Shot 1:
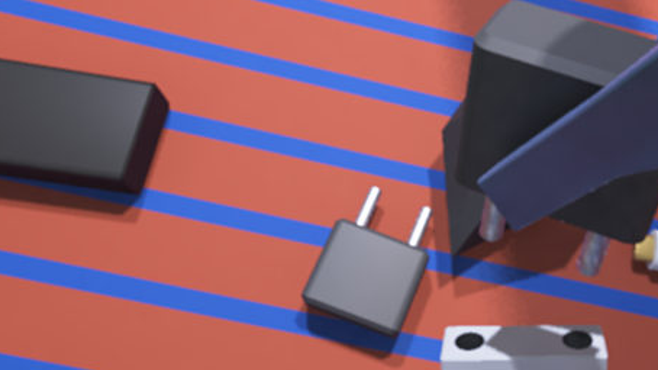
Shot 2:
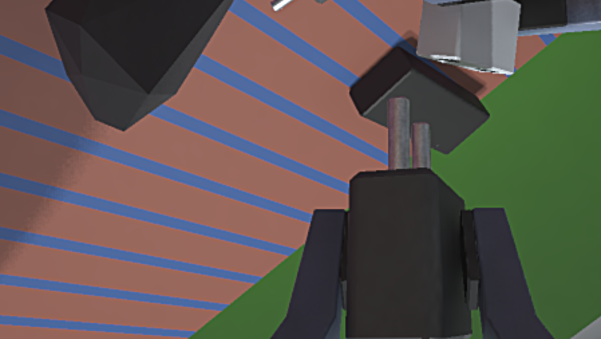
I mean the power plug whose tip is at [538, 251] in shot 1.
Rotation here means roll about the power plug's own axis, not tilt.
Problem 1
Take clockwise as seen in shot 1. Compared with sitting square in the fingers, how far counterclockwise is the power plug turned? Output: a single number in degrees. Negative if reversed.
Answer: +14

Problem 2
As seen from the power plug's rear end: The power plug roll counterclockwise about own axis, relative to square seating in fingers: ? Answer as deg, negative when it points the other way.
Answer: +14

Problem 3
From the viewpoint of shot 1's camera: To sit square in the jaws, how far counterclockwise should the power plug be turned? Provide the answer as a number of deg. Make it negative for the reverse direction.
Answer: -14

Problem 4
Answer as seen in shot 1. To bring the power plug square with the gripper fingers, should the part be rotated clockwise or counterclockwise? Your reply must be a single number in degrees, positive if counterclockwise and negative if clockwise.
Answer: -14
